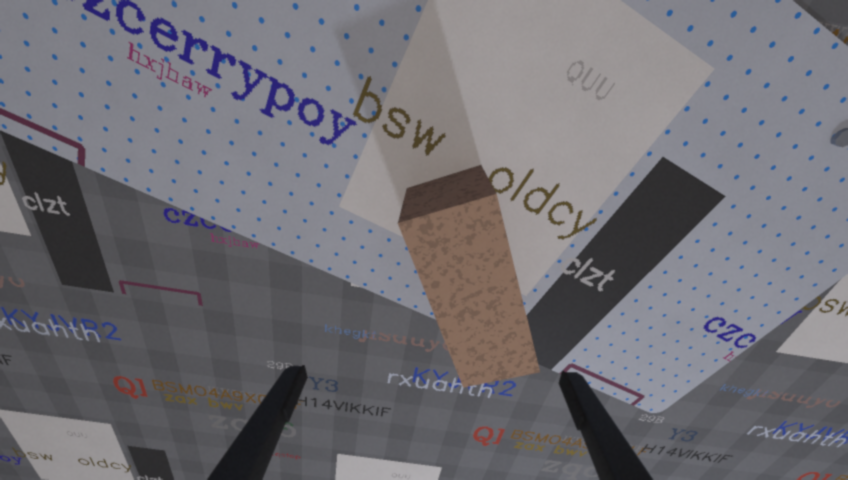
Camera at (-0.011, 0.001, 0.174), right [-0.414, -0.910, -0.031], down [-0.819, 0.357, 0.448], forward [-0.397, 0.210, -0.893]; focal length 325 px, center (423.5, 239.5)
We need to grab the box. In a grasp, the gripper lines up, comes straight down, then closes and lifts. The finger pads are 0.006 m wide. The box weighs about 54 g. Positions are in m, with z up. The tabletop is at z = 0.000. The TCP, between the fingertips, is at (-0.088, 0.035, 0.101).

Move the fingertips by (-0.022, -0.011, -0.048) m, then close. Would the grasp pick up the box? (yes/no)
no
